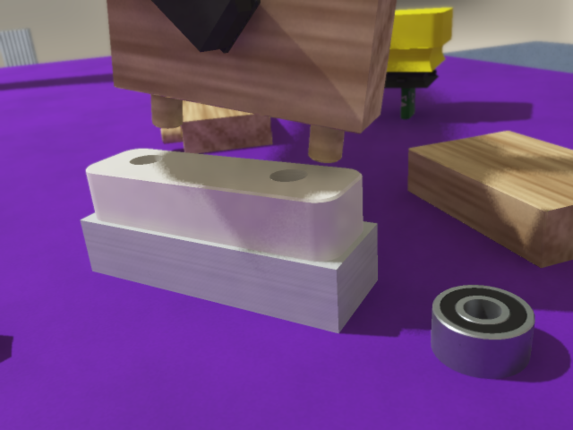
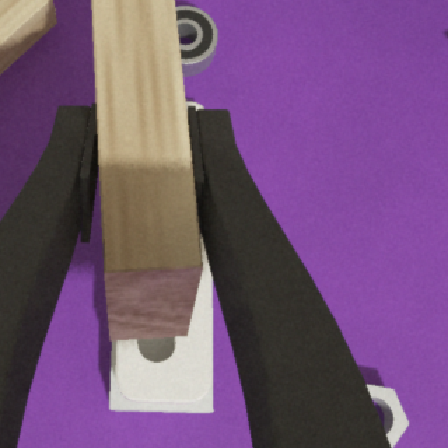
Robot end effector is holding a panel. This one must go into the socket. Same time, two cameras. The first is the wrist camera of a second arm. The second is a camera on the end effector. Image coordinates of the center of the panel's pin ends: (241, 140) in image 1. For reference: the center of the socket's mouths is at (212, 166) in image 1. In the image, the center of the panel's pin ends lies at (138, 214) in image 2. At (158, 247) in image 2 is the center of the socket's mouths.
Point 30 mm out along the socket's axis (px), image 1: (197, 52)
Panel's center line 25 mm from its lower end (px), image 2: (139, 170)
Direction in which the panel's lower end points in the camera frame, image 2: [0.00, 0.48, 0.87]
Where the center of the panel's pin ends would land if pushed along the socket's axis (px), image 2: (138, 220)
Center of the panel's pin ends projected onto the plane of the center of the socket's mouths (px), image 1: (244, 163)
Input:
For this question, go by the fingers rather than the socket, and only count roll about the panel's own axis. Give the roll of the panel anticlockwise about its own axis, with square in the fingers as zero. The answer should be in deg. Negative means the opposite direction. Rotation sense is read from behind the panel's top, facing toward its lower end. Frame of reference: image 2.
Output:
5
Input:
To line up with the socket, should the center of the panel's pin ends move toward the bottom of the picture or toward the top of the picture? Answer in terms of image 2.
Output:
Down
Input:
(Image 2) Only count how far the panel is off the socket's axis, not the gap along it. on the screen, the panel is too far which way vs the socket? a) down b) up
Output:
b
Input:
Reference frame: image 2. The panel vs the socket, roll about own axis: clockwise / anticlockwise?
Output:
Anticlockwise
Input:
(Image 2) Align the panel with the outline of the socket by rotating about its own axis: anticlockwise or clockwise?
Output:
Clockwise
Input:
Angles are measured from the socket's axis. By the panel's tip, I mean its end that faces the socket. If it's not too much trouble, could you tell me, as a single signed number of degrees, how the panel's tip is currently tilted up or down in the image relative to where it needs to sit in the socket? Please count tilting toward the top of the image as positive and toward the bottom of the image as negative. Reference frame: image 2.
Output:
-9°
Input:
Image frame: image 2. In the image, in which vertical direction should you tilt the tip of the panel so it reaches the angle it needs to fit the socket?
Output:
Up
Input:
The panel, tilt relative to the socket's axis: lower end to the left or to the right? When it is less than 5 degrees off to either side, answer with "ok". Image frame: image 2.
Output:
ok
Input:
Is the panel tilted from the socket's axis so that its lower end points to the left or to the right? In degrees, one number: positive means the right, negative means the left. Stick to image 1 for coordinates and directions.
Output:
-7
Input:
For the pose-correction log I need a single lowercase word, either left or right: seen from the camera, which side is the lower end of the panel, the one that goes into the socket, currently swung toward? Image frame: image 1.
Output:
left
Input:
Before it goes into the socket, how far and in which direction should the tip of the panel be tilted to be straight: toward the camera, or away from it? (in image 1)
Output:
5° toward the camera
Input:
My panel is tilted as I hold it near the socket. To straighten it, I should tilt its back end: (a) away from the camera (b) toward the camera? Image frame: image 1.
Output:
a
